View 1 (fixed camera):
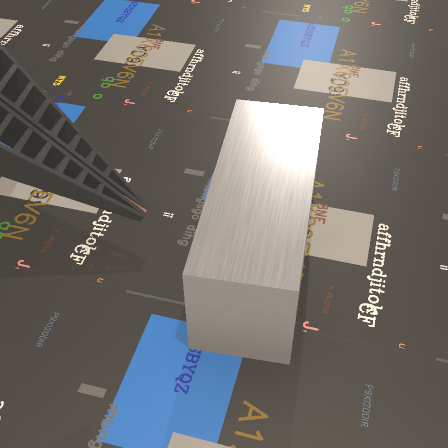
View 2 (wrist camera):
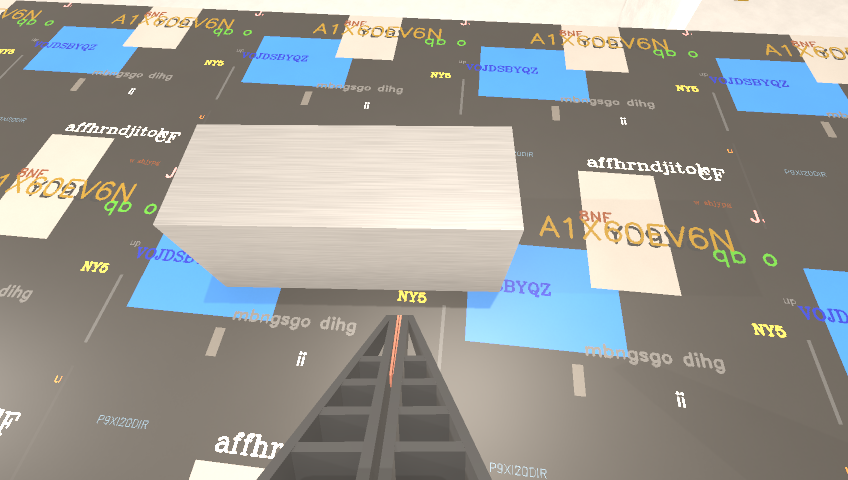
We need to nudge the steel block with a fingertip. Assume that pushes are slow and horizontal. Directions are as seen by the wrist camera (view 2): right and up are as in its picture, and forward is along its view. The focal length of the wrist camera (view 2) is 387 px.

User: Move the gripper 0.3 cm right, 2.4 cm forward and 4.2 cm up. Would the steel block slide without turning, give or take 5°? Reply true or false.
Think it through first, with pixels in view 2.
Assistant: The push goes from (399, 320) to (411, 198).
In view 2, it goes mostly up.
The center of mass is at (357, 213). Projected to the push's height, it's at (349, 187).
The push's line passes right of the center of mass.
Pushing up, right of the center of mass, turns it counterclockwise.
Answer: false

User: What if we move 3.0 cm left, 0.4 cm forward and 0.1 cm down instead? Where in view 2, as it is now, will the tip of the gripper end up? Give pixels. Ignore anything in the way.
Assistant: (311, 320)

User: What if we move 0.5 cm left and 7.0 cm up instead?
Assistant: (383, 106)

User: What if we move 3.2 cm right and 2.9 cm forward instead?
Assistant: (484, 305)

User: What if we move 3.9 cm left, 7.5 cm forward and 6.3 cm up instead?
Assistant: (334, 170)
